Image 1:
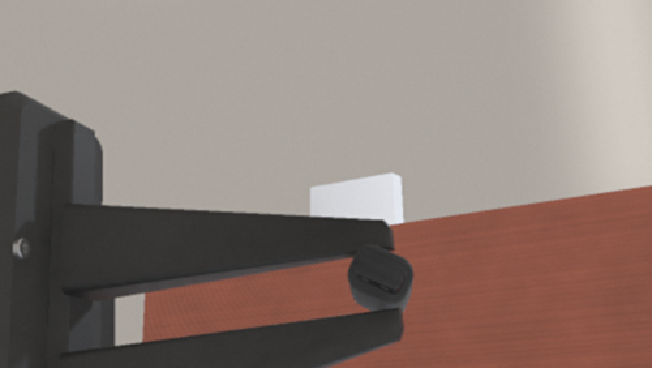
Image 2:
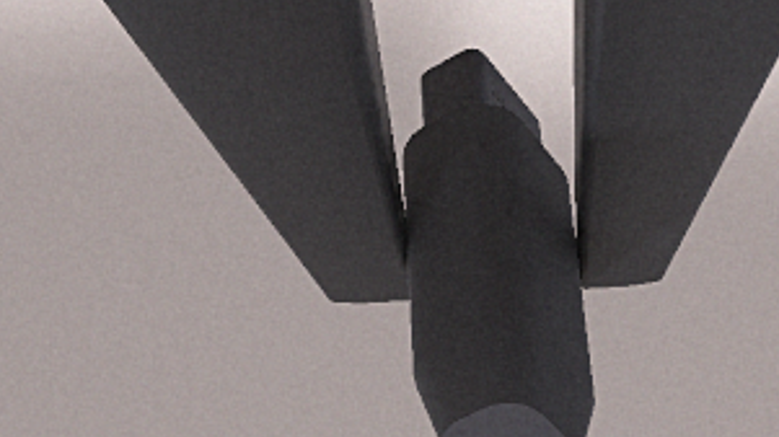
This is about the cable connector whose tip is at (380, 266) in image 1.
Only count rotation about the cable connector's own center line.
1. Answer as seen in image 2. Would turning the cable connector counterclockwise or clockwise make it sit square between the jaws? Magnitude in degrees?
30.1° clockwise
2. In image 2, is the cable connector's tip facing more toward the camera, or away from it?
away
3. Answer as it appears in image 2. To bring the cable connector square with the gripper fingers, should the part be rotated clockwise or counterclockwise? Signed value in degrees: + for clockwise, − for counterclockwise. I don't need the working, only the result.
30.1
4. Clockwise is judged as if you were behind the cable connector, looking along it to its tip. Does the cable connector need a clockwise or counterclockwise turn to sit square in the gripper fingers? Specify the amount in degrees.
30.1° clockwise
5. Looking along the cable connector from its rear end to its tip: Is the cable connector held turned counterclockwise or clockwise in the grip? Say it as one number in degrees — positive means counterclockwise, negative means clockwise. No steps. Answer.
30.1
